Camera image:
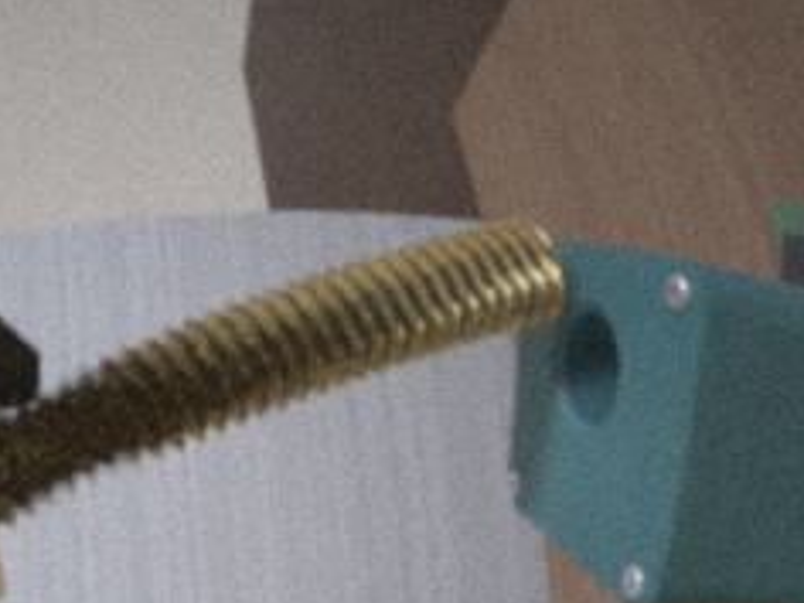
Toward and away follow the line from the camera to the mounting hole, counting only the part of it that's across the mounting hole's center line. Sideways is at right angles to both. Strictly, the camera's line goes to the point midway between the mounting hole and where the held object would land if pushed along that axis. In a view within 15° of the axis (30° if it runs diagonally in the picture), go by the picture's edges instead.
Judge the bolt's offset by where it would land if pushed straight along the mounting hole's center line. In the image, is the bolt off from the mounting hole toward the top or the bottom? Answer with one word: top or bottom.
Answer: top

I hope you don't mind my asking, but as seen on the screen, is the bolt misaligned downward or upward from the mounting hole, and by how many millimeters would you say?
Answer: Upward, 17 mm

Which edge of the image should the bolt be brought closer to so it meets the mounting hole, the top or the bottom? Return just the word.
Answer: bottom

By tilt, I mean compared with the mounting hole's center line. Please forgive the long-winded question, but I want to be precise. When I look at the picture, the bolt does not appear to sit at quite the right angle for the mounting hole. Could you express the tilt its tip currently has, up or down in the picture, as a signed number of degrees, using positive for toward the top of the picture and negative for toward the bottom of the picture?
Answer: +18°

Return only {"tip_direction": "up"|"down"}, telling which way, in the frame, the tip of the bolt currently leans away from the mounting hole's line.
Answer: {"tip_direction": "up"}

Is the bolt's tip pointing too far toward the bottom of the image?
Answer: No
